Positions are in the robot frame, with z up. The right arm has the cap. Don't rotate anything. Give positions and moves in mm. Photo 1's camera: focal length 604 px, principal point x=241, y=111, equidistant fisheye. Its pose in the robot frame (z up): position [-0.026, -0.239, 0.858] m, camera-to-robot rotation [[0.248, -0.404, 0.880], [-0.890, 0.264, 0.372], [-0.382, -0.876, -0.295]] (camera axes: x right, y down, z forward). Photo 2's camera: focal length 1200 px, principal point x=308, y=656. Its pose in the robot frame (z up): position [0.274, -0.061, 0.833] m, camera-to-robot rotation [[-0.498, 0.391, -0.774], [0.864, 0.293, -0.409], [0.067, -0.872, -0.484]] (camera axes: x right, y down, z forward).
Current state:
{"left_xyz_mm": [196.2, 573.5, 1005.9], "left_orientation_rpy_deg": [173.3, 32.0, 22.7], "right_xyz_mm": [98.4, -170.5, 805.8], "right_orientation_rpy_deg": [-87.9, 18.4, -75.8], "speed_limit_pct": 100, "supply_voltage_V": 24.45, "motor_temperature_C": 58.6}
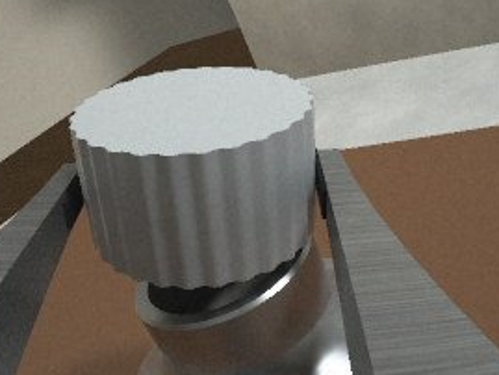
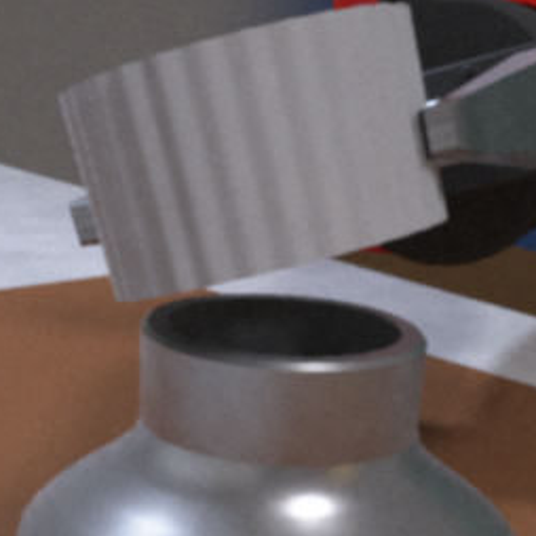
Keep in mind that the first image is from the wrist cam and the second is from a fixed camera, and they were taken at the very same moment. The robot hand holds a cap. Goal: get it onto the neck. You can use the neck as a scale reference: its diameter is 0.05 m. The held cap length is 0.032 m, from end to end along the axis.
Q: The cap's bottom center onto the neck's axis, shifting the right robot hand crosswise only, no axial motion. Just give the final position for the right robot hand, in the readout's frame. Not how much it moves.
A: [96.1, -170.2, 805.8]
